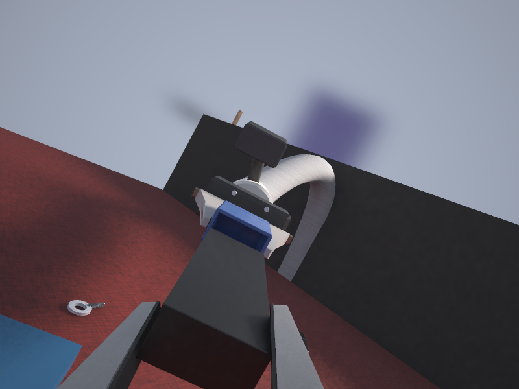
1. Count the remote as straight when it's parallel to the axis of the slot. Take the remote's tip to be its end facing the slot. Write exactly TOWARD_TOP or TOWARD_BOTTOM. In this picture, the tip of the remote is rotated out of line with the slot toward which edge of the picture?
TOWARD_TOP

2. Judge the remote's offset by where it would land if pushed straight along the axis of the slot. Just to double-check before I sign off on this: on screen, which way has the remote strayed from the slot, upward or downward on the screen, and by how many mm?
Downward, 2.9 mm

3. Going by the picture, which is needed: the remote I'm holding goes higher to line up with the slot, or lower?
higher

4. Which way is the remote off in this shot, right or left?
It's off to the left.

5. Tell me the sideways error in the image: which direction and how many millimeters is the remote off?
Left, 1.8 mm

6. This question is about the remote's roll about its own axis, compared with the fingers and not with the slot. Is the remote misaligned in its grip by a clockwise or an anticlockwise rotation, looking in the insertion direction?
Clockwise

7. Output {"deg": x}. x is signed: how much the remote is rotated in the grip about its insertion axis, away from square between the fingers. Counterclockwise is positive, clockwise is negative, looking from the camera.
{"deg": -26}

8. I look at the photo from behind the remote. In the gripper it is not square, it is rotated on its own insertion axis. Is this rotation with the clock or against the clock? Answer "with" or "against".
with
